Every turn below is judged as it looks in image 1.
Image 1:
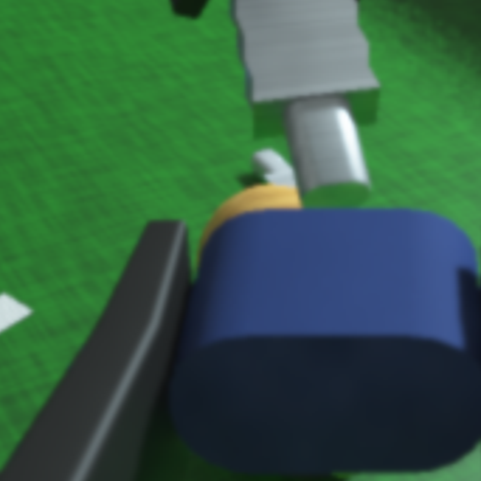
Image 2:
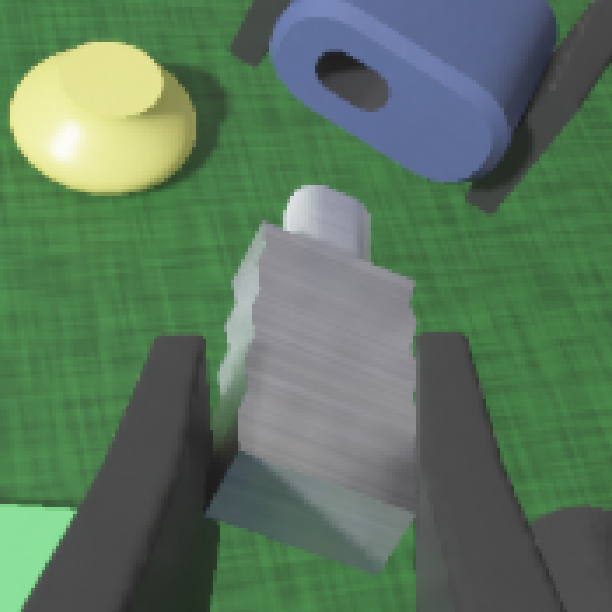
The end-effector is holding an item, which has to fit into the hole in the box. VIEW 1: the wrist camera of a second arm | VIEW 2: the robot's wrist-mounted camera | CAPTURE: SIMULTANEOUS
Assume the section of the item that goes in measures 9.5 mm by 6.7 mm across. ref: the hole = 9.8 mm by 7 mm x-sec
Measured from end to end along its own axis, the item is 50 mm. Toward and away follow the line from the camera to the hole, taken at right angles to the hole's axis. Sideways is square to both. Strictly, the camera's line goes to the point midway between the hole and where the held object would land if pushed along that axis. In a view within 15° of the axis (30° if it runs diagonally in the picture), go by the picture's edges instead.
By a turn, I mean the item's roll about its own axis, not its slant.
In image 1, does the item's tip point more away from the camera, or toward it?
Toward
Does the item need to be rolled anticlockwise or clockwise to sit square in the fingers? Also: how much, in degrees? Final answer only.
Clockwise, 25 degrees
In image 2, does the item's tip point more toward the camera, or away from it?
Away
